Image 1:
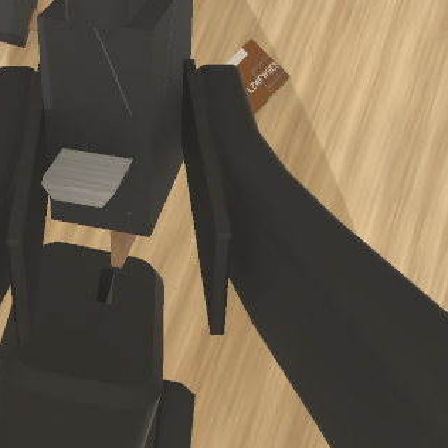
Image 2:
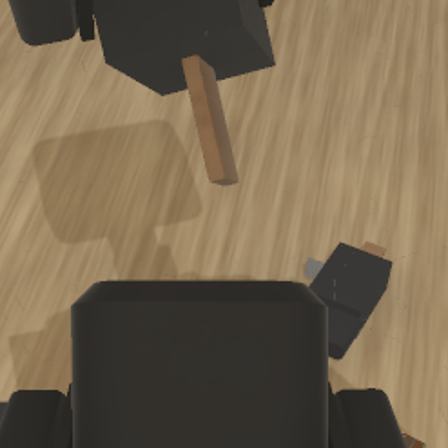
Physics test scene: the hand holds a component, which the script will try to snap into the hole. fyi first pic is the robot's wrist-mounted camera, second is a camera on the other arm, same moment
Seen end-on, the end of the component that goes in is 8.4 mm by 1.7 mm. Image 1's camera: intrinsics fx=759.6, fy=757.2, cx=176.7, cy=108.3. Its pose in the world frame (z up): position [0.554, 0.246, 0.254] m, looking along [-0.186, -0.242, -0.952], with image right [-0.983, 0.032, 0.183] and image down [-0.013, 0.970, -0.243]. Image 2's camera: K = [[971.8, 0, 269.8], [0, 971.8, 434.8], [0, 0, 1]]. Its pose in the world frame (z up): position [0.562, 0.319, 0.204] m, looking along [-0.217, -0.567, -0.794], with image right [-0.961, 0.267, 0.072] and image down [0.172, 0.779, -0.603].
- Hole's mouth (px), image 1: [105, 285]
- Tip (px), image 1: [124, 249]
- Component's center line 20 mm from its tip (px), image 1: [123, 137]
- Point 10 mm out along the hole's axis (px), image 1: [119, 235]
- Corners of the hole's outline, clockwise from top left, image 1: [101, 267], [114, 270], [110, 304], [96, 301]
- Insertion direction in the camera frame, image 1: [-0.25, 0.88, 0.39]
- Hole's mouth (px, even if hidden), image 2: [216, 302]
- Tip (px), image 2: [224, 182]
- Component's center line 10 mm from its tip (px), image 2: [203, 86]
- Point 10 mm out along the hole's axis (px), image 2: [216, 212]
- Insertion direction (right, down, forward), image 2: [0.00, 1.00, 0.04]
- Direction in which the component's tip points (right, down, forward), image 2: [0.22, 0.96, 0.16]
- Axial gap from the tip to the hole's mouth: 12.0 mm
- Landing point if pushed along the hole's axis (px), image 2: [225, 296]
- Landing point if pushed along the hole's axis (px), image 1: [107, 311]
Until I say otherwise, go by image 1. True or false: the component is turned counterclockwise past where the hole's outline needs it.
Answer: False
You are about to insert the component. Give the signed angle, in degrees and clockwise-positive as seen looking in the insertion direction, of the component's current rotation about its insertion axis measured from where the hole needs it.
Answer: +14°
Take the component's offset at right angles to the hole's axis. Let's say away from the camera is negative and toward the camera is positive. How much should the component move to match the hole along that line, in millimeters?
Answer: -6.3 mm
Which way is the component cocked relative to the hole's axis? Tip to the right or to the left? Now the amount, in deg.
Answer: 12 degrees right
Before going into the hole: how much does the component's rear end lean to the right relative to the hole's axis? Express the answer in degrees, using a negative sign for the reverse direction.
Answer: -12
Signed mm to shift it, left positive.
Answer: 1.4 mm
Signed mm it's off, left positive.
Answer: -1.4 mm
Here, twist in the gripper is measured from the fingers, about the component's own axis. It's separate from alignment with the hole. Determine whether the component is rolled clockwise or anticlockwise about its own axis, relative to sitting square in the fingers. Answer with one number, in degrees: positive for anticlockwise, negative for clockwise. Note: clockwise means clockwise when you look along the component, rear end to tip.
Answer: -18
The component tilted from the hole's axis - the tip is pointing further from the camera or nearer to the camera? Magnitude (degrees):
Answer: 7 degrees further
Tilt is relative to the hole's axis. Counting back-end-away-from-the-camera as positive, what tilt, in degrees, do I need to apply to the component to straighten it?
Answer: 7 degrees
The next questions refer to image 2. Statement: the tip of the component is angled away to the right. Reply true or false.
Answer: true
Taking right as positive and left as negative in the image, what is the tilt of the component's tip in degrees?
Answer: 13°
